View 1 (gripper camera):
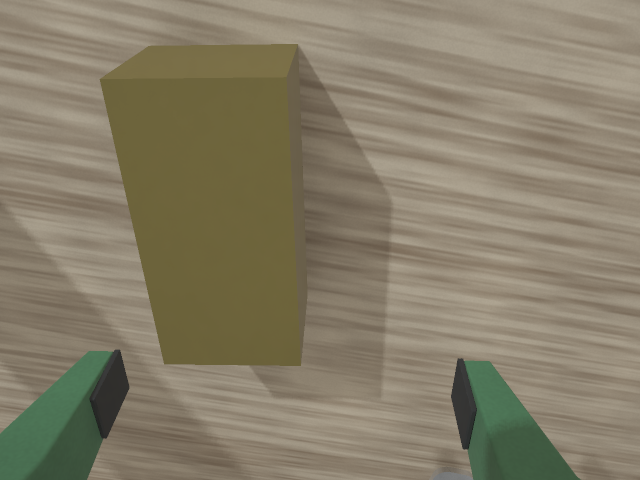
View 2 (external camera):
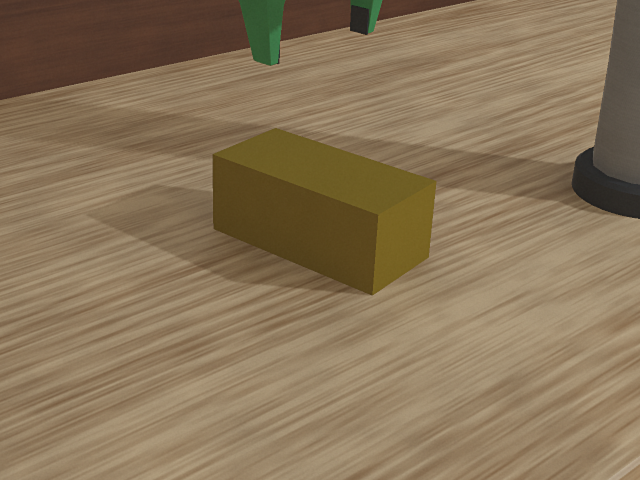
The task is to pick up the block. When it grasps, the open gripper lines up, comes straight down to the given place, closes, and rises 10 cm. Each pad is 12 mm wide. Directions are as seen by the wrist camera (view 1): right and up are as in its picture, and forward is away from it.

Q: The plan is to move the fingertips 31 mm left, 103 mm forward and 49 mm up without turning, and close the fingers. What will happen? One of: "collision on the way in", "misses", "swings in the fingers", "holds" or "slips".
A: holds

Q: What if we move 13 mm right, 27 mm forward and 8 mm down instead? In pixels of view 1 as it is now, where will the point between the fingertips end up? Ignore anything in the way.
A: [341, 378]
